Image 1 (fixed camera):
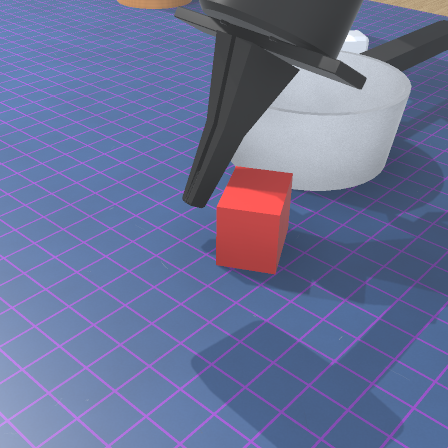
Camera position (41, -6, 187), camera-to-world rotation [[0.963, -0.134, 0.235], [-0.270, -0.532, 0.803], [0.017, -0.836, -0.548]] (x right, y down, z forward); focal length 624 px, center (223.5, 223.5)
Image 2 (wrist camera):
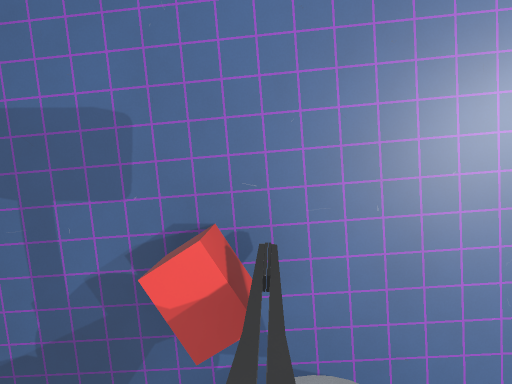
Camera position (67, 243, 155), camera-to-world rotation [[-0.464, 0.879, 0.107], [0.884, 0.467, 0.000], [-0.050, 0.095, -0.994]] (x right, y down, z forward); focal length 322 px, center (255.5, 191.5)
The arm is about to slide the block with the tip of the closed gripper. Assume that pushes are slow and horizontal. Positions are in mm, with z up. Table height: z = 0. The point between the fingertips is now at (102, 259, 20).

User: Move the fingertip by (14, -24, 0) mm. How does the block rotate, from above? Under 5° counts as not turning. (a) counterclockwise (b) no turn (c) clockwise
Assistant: a
